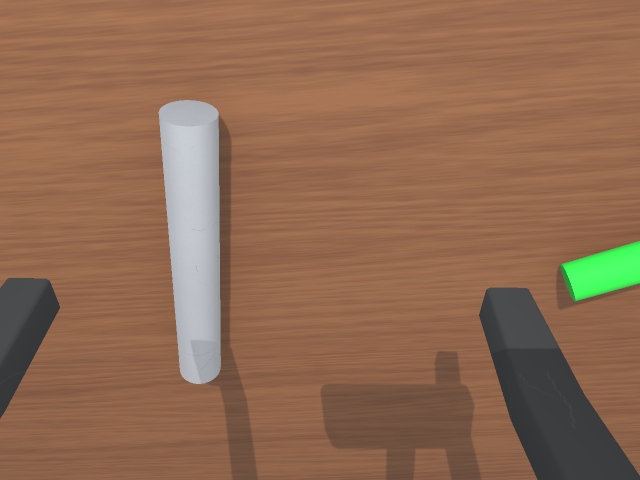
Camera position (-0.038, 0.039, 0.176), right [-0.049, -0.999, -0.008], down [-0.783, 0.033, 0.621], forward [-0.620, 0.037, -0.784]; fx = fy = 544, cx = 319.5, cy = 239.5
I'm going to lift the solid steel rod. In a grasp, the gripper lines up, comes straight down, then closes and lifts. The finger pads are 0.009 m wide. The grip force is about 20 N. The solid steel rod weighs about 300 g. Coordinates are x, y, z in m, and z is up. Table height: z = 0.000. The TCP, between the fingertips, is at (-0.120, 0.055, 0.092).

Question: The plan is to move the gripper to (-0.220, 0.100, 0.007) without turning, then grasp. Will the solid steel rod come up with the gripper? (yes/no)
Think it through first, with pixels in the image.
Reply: Open fingertips: (107, 323) and (309, 327)
Their height above the table: 0.007 m
Way in: clear.
The fingers overlap it by 0.012 m from their tips.
Width at the pads: 0.019 m
Once gripped, the pads press on it head-on.
Weight: about 300 g
Center of mass: (195, 263), 0.040 m horizontally from the middle of where it's gripped
The pads can hold that.
Answer: yes

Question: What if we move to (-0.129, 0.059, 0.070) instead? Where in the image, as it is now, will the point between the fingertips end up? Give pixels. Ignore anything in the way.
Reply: (264, 262)

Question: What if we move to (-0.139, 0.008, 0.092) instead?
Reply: (476, 349)
